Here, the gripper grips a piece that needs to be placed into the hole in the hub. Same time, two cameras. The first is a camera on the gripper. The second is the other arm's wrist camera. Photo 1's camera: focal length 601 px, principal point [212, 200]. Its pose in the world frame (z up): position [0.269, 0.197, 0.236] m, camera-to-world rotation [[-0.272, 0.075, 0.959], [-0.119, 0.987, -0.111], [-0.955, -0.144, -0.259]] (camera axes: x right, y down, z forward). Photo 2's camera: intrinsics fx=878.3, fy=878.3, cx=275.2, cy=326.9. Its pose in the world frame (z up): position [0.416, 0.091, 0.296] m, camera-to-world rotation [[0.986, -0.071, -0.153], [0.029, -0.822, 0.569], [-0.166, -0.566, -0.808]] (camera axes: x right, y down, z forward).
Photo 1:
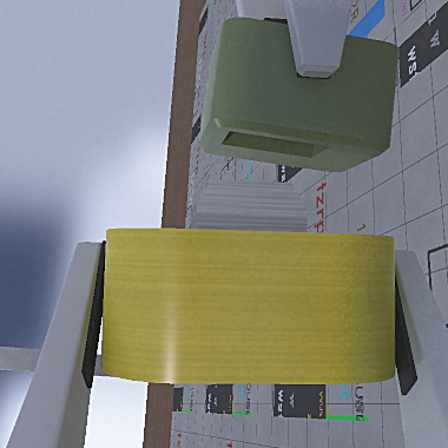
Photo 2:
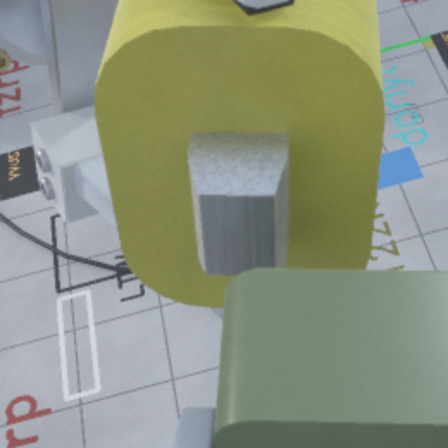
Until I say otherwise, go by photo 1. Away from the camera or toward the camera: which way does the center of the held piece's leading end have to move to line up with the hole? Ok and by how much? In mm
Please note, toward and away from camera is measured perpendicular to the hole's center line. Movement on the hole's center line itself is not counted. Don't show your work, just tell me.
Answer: away, 13 mm
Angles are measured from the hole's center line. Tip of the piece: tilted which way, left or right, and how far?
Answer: 5.9° to the left
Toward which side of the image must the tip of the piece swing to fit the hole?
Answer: Right
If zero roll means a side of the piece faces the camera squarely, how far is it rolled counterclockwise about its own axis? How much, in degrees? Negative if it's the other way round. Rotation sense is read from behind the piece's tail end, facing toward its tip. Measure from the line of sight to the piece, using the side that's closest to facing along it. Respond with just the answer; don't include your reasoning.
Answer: -9.9
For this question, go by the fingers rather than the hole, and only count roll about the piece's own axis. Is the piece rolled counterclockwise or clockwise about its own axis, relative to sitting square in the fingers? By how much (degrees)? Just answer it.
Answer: clockwise, 6.0 deg
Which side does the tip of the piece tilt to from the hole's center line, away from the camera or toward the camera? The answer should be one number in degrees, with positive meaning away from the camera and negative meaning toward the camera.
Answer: -1.4
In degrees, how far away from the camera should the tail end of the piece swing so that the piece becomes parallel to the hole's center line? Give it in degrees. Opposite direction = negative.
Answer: -1.4
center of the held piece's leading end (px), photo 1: [246, 184]
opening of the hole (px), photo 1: [273, 145]
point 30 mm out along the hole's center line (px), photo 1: [257, 271]
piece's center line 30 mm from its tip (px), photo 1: [243, 325]
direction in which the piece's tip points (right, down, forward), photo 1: [0.03, -0.99, 0.10]
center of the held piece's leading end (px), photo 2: [238, 237]
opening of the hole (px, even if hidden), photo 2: [313, 329]
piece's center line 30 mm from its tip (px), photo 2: [248, 117]
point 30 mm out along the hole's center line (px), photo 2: [314, 183]
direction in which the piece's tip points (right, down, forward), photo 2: [-0.03, 0.76, -0.64]
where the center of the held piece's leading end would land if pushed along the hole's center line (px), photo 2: [234, 300]
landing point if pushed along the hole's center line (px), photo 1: [253, 130]
